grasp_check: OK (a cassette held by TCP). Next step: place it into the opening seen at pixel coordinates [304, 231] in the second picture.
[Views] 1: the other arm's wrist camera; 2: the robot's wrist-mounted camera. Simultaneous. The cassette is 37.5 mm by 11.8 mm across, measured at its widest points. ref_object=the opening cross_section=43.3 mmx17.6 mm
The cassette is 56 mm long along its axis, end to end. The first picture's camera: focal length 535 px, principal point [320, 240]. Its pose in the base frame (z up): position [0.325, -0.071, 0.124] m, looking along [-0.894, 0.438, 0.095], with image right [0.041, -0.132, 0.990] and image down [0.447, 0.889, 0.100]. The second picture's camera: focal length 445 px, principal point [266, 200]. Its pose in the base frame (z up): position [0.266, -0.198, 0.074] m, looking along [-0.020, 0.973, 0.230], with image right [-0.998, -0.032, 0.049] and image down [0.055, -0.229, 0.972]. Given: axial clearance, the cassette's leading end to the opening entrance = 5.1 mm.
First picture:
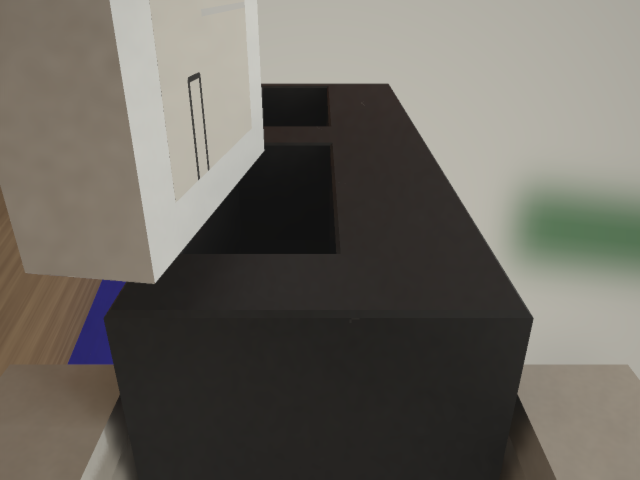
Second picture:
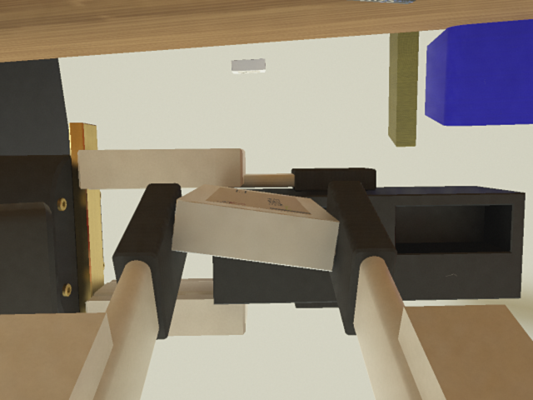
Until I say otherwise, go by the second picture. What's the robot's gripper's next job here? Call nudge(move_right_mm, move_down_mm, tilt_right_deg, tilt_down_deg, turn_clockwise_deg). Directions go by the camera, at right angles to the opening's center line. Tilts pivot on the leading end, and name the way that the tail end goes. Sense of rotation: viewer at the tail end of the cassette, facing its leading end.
nudge(17.9, 9.6, 0, 0, -9)
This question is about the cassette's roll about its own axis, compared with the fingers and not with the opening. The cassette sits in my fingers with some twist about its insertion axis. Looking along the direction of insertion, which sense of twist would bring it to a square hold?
Counterclockwise
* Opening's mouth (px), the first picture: [273, 184]
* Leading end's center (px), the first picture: [175, 197]
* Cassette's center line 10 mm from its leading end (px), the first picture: [164, 110]
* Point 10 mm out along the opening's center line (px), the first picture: [270, 117]
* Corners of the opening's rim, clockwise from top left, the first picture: [235, 143], [330, 143], [336, 252], [181, 252]
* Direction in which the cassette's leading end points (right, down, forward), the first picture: [0.00, 0.89, 0.45]
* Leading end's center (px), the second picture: [255, 207]
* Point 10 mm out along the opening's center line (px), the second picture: [307, 236]
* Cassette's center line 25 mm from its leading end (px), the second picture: [255, 217]
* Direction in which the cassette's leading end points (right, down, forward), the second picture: [-0.03, -0.10, 0.99]
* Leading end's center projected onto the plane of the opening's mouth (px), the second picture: [255, 206]
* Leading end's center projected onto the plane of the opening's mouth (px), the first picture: [180, 236]
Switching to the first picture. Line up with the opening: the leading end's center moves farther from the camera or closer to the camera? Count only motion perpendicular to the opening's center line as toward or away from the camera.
Farther
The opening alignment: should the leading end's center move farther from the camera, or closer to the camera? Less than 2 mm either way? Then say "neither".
Farther
